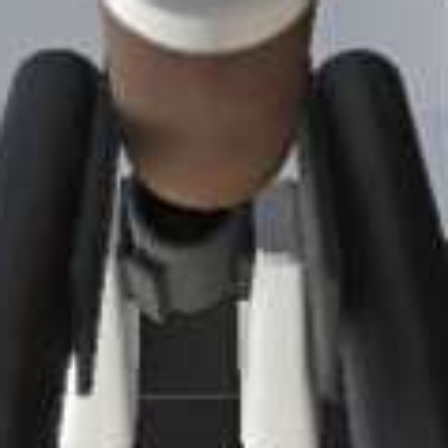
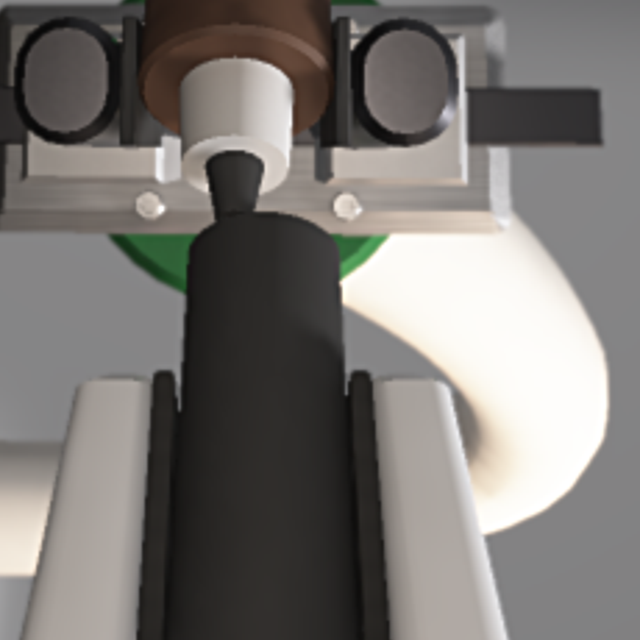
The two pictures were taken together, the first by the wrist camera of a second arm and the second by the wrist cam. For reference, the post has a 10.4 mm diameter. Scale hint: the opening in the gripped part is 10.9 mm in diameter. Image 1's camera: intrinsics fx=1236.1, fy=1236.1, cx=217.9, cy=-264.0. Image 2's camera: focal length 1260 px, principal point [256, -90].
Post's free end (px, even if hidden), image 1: [207, 164]
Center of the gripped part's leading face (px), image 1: [184, 190]
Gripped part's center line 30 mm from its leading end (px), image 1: [188, 254]
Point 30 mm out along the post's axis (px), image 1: [207, 246]
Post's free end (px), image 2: [233, 220]
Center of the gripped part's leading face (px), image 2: [263, 254]
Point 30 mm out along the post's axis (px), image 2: [225, 615]
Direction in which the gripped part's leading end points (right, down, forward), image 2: [0.01, -0.66, 0.75]
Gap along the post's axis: 1.9 mm
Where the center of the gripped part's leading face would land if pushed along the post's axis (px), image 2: [263, 234]
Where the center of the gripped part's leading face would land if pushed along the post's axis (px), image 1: [184, 184]

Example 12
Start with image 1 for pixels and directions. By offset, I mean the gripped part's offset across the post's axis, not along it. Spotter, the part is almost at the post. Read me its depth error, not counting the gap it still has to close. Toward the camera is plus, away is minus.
+2.1 mm

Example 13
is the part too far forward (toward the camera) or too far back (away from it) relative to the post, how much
too far forward, 2.1 mm

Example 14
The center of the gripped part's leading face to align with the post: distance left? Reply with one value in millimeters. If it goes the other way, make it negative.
-2.6

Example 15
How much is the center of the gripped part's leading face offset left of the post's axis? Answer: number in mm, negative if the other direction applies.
2.6

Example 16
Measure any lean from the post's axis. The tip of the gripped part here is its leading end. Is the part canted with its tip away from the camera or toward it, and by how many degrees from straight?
Tip toward the camera, 3°
